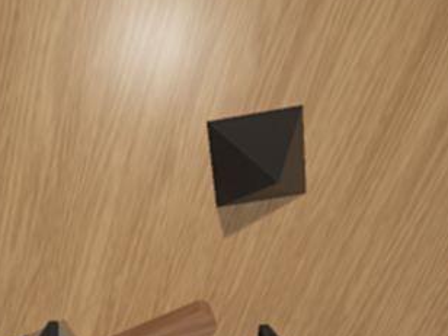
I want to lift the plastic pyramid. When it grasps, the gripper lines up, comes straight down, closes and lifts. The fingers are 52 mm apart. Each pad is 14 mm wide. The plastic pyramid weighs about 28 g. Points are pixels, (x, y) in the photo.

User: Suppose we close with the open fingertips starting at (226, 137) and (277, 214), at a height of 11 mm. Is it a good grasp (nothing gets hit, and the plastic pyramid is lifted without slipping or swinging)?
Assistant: No.
